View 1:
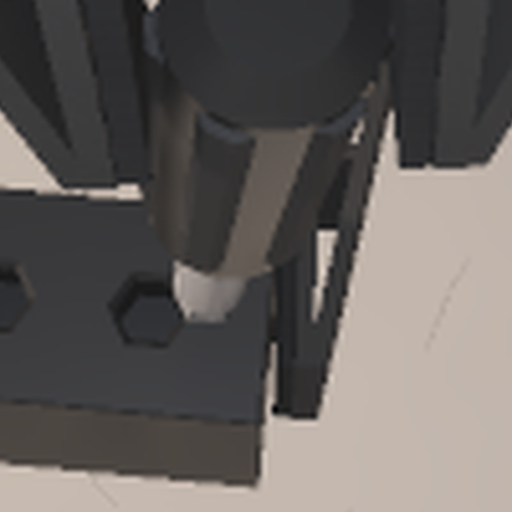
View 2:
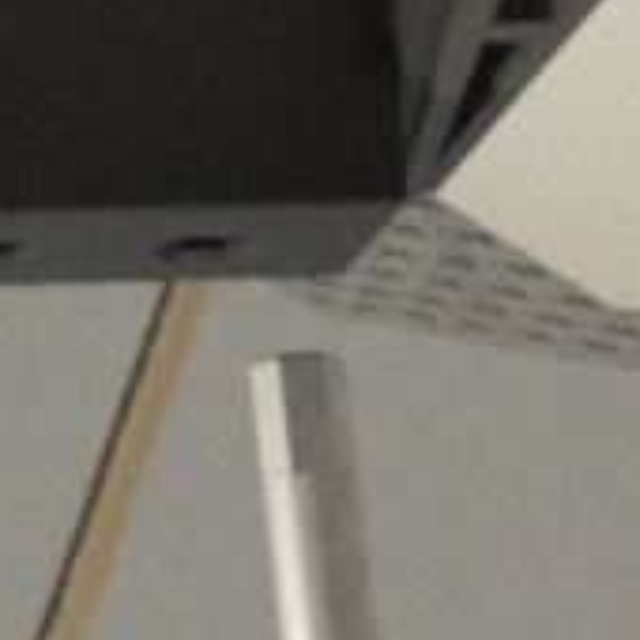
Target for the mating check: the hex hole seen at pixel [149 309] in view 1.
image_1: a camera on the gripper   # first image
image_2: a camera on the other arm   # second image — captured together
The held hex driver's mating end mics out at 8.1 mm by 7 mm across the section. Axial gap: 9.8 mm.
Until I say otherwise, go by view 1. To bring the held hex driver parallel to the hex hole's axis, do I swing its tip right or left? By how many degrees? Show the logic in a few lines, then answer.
Tip at [206, 293]
50 mm back along its center line: [224, 222]
If it were straight, that would be at [197, 183]
The difference has a component of 26.9 px right
At about 10.13 px/mm, that's 26.9 / 10.13 = 2.7 mm
Its tail end leans asin(2.7 / 50) = 3° that way, so its tip points left
Final answer: 3° right
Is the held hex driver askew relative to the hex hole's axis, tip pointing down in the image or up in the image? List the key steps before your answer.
Tip at [206, 293]
50 mm back along its center line: [224, 222]
If it were straight, that would be at [197, 183]
The difference has a component of 38.4 px down in the image
At about 9.8 px/mm, that's 38.4 / 9.8 = 3.9 mm
Its tail end leans asin(3.9 / 50) = 4° that way, so its tip points up in the image
Final answer: Up
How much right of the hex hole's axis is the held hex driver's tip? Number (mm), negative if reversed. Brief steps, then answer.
Tip at [206, 293], hex hole at [149, 309]
Gap along the axis ≈ 9.8 mm
Pushed straight in, it lands at [208, 310]
Its miss has a component of 58.3 px right
Scale that way ≈ 8.08 px/mm
Offset = 58.3 / 8.08 = 7.2 mm
Final answer: 7.2
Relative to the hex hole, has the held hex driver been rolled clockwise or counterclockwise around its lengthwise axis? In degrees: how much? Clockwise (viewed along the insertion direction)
4° counterclockwise
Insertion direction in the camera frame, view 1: [-0.01, 0.30, 0.95]
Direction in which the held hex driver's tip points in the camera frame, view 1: [-0.07, 0.23, 0.97]
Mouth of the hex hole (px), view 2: [206, 250]
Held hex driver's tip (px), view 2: [296, 356]
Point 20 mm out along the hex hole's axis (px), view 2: [220, 478]
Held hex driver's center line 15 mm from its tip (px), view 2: [317, 532]
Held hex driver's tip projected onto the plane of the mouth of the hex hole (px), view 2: [287, 246]
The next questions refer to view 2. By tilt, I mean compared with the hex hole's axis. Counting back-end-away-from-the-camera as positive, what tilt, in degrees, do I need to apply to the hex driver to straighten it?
-5 degrees
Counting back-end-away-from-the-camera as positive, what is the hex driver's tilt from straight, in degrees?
5 degrees
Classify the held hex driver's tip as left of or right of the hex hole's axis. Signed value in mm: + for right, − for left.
7.2
